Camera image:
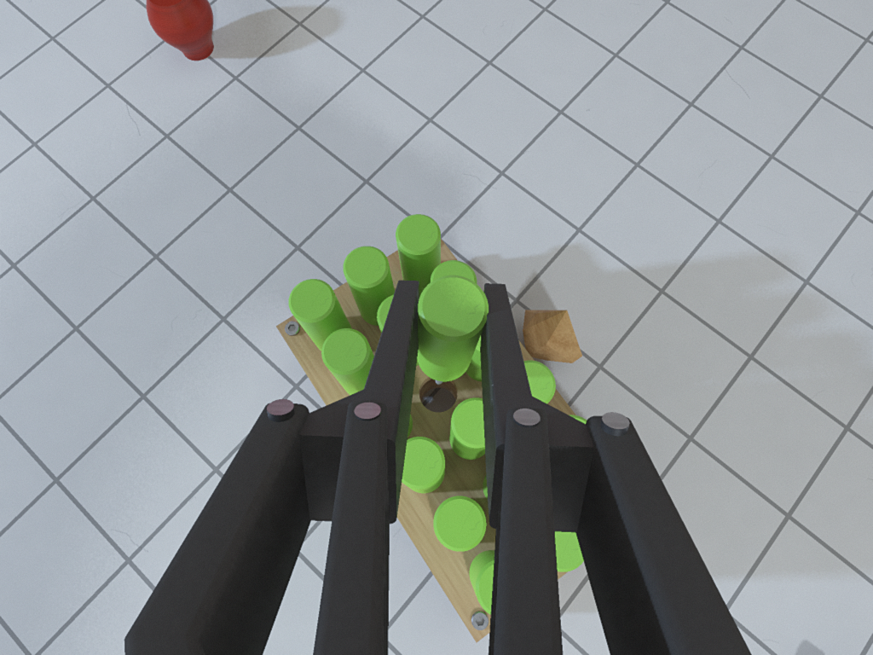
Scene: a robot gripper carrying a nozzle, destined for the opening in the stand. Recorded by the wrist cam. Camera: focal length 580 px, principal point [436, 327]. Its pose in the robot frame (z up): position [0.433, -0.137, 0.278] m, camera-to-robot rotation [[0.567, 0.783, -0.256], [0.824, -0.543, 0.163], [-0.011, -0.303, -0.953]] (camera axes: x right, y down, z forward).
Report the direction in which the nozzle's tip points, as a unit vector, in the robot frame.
[-0.03, -0.04, -1.00]
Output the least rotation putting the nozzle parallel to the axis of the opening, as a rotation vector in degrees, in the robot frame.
[2, -2, 0]
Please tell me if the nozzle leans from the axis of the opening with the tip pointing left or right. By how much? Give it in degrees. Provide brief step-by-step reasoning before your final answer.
Tip at [438, 381]
50 mm back along its center line: [446, 345]
If it were straight, that would be at [437, 344]
The difference has a component of 8.3 px right
At about 3.43 px/mm, that's 8.3 / 3.43 = 2.4 mm
Its tail end leans asin(2.4 / 50) = 3° that way, so its tip points left
So: Left, 3°
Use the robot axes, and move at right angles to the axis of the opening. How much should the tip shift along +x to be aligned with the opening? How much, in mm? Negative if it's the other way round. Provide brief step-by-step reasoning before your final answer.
Move right ≈ -0.4 mm, along [0.57, 0.82, 0.00]
Move toward the bottom of the picture ≈ -0.8 mm, along [0.82, -0.57, 0.00]
x: -0.4 × 0.57 + -0.8 × 0.82 = -0.9 mm
So: -0.9
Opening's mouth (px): [438, 393]
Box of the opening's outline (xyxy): [419, 374, 457, 412]
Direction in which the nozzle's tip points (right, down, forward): [-0.04, 0.30, 0.95]
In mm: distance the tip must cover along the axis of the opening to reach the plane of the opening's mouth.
Hard to tell from nearly end-on: about 21 to 46 mm. A side view would settle it.
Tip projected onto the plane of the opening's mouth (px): [439, 395]
